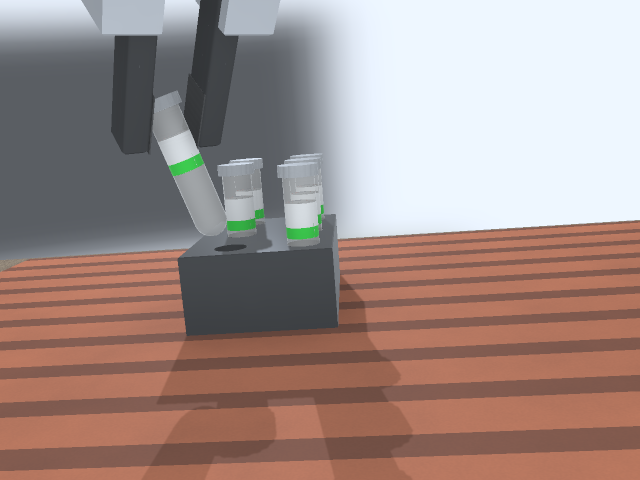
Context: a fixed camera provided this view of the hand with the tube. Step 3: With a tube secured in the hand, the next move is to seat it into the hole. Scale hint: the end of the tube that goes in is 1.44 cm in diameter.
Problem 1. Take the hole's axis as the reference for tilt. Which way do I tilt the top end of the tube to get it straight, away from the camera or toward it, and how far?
Away from the camera, 4 degrees
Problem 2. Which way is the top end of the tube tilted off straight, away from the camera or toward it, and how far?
Toward the camera, 4 degrees
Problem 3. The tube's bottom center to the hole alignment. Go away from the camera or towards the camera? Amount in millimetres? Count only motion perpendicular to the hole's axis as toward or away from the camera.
Unclear from this view: somewhere between 3.0 mm towards and 8.0 mm away. A closer look or another angle would help.
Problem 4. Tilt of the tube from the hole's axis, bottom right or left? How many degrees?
17° right
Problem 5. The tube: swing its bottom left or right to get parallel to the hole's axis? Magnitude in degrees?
17° left
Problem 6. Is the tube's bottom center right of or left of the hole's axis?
left
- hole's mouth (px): (230, 247)
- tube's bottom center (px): (217, 234)
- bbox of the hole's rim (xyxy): [213, 244, 247, 251]
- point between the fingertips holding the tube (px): (166, 140)
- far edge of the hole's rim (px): (230, 244)
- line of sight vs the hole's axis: 79°
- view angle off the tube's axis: 77°
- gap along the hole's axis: 7.3 mm
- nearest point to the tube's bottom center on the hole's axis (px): (229, 231)
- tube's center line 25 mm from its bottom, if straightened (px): (211, 178)
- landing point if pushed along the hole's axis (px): (218, 250)
